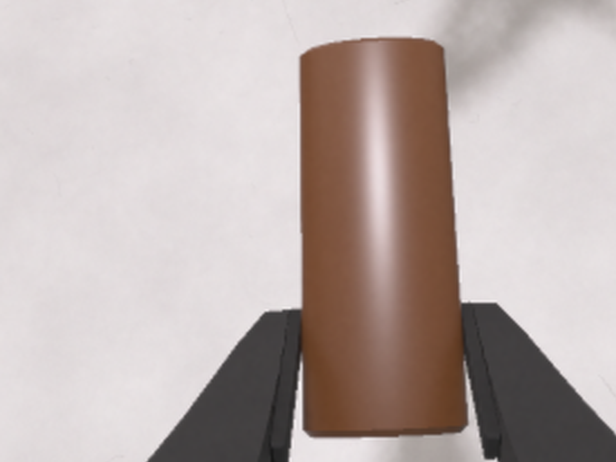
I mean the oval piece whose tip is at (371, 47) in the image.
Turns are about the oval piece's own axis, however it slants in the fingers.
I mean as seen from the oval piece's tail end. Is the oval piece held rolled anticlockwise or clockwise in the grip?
Anticlockwise
